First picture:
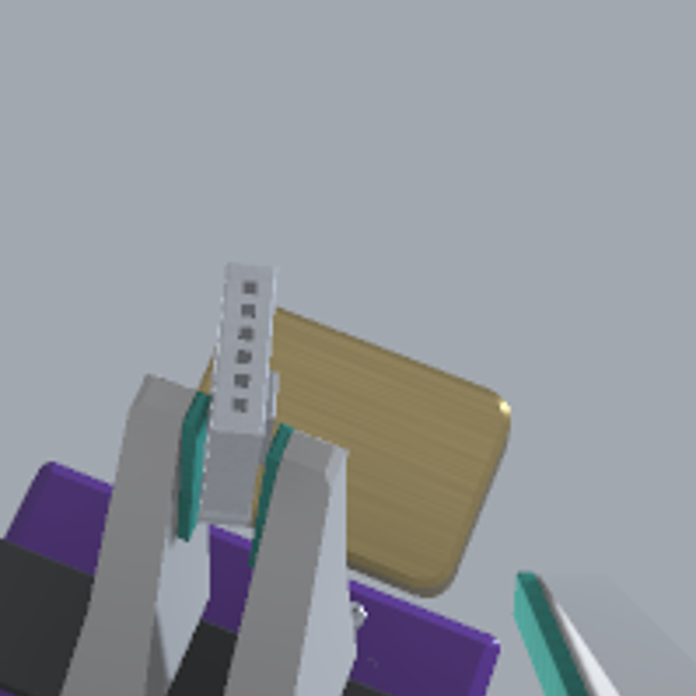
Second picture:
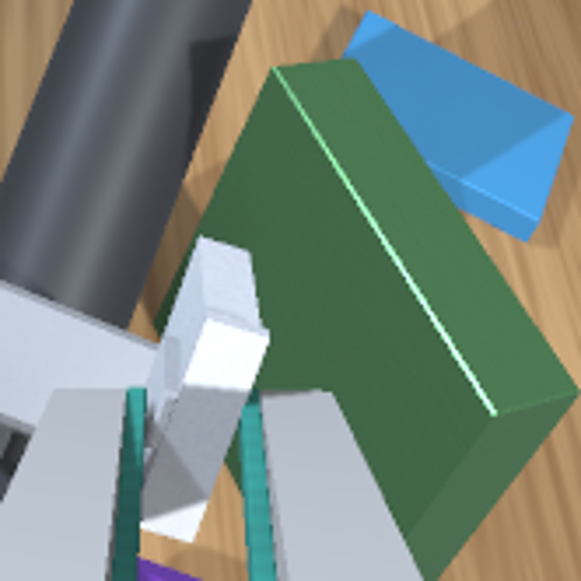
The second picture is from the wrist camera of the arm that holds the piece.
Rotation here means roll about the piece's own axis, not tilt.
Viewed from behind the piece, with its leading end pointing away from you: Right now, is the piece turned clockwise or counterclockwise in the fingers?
clockwise
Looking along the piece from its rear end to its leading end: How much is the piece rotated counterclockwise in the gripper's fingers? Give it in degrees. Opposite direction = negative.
-18
